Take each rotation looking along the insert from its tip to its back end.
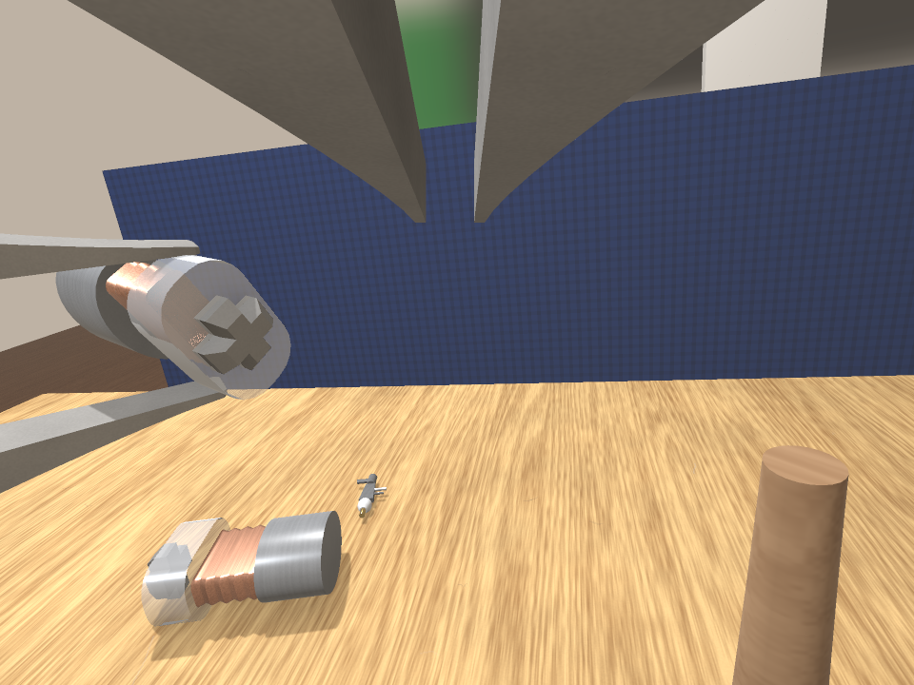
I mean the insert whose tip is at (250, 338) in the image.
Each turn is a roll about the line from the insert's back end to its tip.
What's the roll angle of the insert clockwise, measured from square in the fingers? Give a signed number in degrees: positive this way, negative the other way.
-30
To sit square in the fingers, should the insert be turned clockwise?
yes
